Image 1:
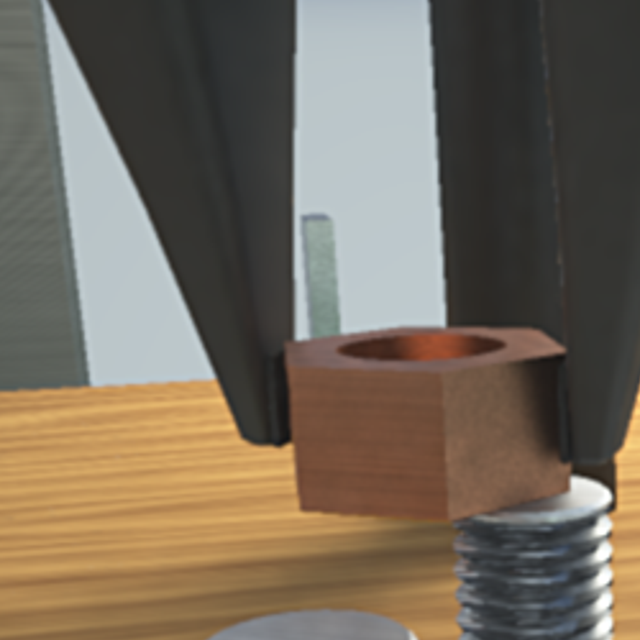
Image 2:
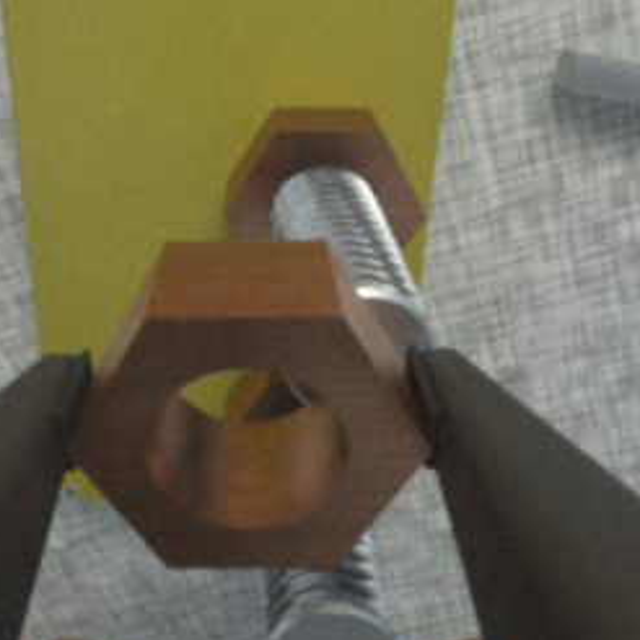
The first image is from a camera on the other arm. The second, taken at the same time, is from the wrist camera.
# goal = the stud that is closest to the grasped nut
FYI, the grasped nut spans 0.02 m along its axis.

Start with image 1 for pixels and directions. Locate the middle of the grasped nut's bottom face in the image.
(428, 483)
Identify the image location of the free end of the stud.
(531, 492)
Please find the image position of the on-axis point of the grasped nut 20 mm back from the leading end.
(421, 349)
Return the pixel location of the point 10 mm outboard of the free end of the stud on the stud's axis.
(529, 425)
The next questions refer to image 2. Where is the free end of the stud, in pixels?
(359, 359)
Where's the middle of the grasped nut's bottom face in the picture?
(248, 356)
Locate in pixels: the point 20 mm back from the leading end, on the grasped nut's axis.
(247, 451)
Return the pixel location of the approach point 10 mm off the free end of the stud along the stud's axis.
(369, 402)
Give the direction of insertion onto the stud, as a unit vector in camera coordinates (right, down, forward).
[0.03, -0.38, 0.93]
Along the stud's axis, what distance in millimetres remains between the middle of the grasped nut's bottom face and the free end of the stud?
0.2 mm
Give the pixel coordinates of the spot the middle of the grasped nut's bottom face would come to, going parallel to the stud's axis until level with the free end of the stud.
(248, 356)
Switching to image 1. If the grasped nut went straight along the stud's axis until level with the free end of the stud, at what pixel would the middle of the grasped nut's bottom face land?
(428, 484)
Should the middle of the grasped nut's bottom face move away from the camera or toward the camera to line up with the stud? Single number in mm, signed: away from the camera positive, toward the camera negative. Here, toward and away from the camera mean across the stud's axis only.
-6.8
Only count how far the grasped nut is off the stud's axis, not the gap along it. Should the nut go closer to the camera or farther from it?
Closer
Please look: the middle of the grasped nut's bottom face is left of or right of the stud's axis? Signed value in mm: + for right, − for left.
-14.9
